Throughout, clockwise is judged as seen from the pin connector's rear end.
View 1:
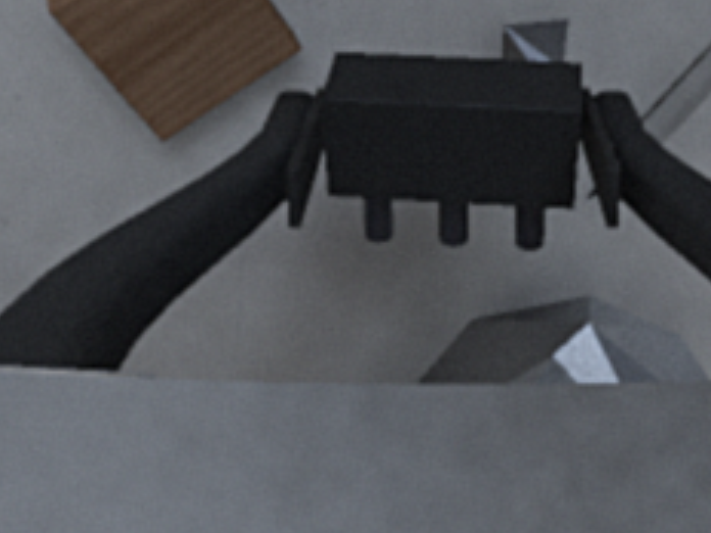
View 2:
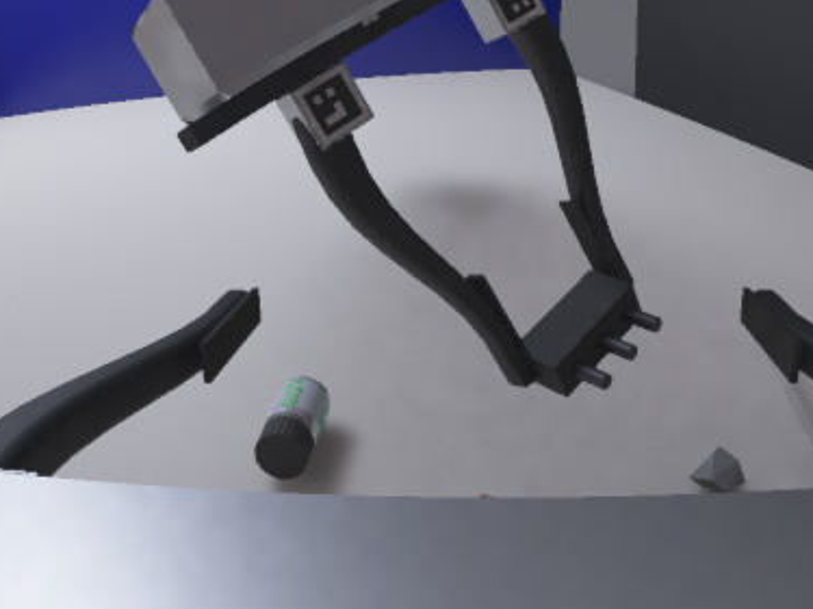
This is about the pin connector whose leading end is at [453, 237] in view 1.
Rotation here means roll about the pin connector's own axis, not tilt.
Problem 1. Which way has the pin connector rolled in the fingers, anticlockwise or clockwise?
clockwise
